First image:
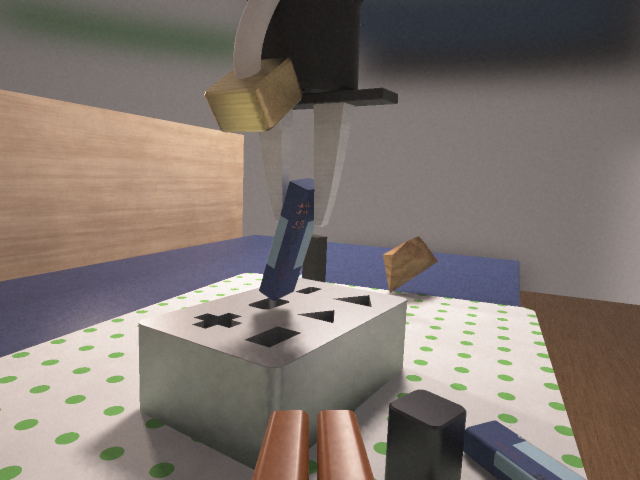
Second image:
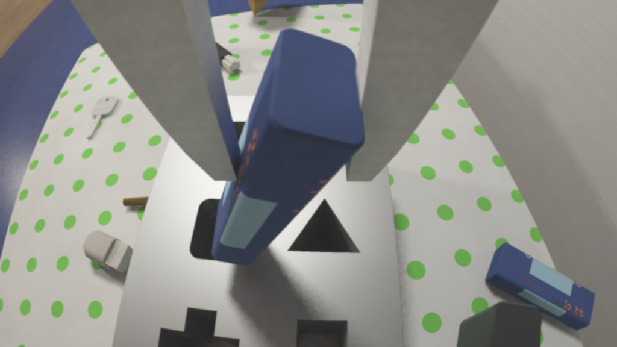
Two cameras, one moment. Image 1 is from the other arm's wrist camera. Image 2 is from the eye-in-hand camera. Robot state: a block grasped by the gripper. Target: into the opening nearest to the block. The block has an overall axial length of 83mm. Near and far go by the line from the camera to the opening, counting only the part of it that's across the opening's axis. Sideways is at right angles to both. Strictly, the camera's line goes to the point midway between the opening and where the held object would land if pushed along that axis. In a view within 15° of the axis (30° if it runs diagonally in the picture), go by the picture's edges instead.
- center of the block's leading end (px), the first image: (276, 291)
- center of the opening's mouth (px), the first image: (269, 303)
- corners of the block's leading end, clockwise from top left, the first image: (258, 290), (279, 281), (294, 291), (273, 301)
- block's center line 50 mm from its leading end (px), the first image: (295, 229)
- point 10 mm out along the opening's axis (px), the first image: (269, 290)
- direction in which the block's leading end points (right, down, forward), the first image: [-0.29, 0.87, 0.39]
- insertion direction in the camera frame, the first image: [-0.04, 0.99, 0.14]
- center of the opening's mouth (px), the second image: (215, 228)
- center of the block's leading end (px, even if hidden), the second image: (235, 231)
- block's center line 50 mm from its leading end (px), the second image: (268, 170)
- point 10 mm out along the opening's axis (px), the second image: (209, 217)
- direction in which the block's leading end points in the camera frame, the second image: [-0.36, 0.46, 0.81]
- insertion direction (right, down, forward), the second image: [0.00, 0.58, 0.81]
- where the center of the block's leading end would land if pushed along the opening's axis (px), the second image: (241, 245)
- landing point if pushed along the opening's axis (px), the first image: (276, 308)
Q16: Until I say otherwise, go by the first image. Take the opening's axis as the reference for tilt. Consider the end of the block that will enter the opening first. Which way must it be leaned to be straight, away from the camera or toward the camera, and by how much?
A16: Toward the camera, 18°
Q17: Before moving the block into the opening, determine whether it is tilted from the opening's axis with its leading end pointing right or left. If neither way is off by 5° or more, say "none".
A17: left
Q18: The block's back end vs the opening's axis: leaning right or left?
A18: right
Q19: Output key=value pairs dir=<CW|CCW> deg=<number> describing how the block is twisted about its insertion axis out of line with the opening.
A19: dir=CCW deg=2
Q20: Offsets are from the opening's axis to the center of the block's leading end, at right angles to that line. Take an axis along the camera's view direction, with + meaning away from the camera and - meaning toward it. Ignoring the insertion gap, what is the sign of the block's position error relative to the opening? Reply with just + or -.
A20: -
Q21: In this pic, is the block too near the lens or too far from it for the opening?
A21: Too near
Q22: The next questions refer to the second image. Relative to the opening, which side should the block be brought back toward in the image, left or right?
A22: Left
